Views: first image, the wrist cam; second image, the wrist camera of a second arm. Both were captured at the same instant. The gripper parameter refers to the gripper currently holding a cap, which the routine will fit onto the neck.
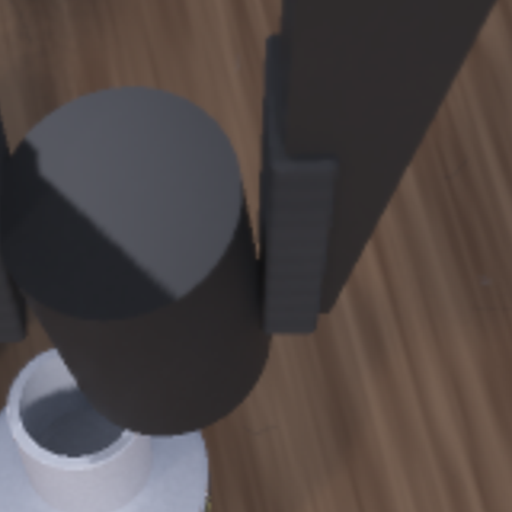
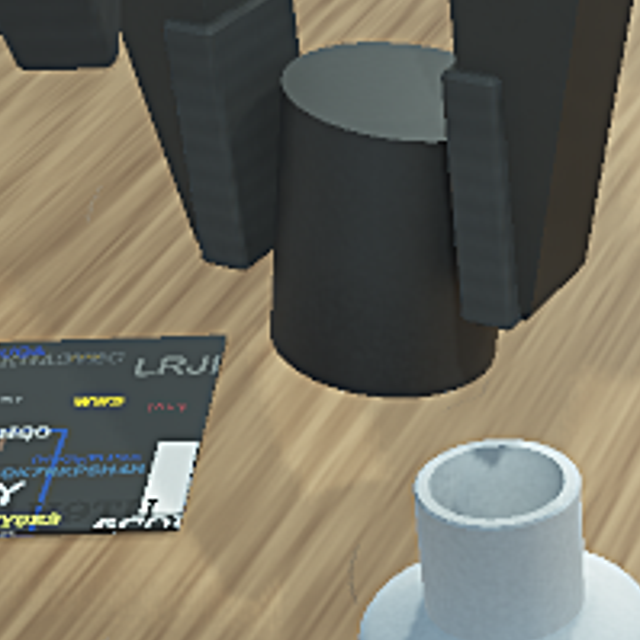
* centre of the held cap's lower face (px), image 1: (170, 340)
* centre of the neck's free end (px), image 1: (76, 404)
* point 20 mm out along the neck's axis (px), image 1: (51, 305)
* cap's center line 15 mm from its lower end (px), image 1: (140, 266)
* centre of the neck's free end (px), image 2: (496, 481)
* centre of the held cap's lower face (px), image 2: (383, 342)
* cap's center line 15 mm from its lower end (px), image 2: (395, 197)
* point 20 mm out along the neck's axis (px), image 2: (483, 296)
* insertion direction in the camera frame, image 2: [0.04, 0.78, 0.63]
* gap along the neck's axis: 12.7 mm
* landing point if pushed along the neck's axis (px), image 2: (395, 456)
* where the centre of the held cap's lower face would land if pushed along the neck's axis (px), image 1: (174, 400)
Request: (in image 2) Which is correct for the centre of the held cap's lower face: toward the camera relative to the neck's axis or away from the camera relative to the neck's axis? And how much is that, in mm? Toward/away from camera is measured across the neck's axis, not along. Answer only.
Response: 6.2 mm away
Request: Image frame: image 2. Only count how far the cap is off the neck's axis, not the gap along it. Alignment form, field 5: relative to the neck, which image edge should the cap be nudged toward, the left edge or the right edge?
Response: Right edge
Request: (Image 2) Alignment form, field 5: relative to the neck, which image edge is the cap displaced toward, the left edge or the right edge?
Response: Left edge
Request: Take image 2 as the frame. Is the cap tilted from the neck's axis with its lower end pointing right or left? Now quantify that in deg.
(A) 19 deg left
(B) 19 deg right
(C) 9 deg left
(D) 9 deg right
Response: C
